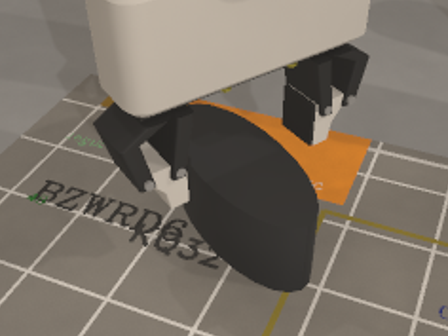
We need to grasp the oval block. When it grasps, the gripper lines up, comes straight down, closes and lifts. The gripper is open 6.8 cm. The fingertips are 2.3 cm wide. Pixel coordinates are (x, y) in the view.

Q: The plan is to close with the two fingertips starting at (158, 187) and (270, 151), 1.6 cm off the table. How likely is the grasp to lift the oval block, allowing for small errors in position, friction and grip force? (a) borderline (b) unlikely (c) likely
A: c
